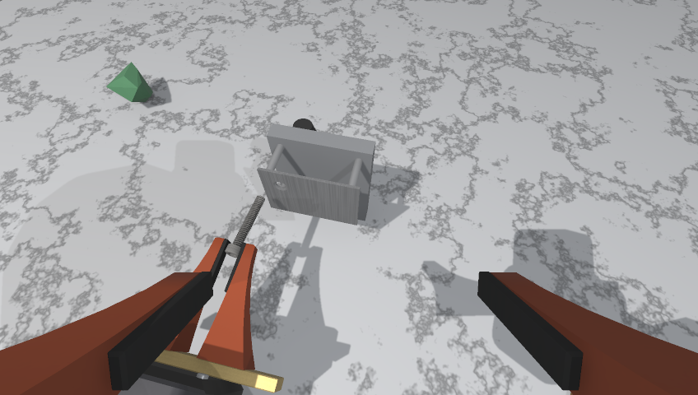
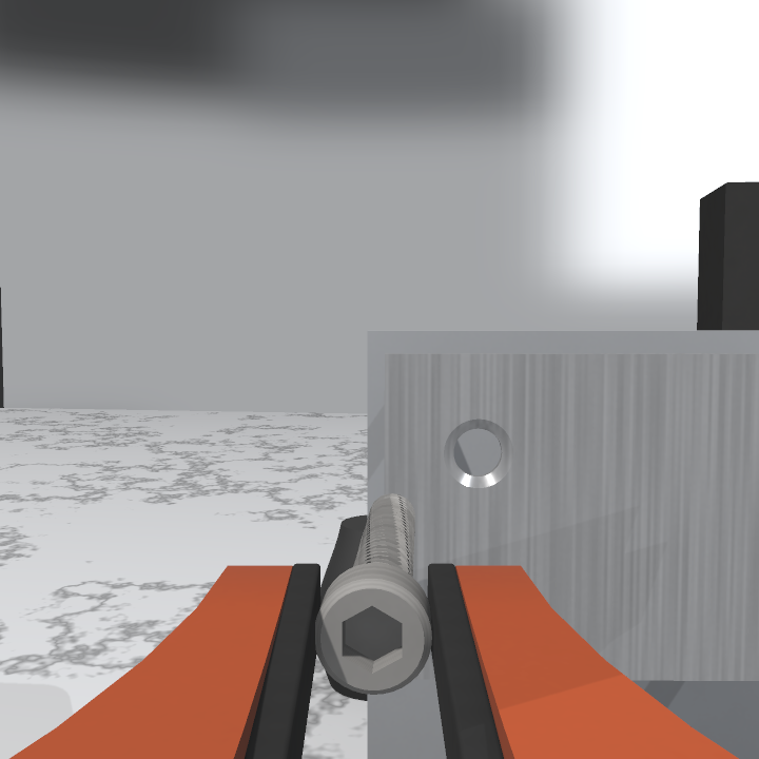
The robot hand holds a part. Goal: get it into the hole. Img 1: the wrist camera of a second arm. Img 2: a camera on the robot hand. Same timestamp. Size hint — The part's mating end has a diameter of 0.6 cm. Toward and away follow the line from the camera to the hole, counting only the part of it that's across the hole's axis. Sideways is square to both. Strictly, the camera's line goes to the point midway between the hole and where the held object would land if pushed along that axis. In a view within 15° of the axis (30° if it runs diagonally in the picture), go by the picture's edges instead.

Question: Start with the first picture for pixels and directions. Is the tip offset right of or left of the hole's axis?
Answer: Left
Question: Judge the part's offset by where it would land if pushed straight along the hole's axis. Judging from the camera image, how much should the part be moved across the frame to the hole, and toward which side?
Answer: 8.2 mm toward the right
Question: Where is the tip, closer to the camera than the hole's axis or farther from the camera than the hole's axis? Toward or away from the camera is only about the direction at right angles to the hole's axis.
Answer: Farther
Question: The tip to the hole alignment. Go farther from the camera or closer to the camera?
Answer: Closer
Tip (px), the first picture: x=261, y=197
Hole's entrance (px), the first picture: x=280, y=186
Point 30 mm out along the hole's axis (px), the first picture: x=263, y=226
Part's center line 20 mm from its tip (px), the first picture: x=247, y=223
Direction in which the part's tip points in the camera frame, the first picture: [0.27, -0.81, 0.52]
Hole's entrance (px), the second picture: x=478, y=453
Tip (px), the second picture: x=392, y=515
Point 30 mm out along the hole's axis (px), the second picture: x=513, y=501
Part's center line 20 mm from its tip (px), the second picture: x=384, y=560
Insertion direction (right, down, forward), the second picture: [0.01, -0.06, 1.00]
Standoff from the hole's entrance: 7.3 mm
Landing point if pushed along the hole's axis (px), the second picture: x=391, y=502
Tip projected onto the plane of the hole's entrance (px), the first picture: x=265, y=188
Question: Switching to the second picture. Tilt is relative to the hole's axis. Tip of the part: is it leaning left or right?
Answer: Right.
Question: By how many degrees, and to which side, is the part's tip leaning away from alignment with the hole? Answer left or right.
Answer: 2.7 degrees, right
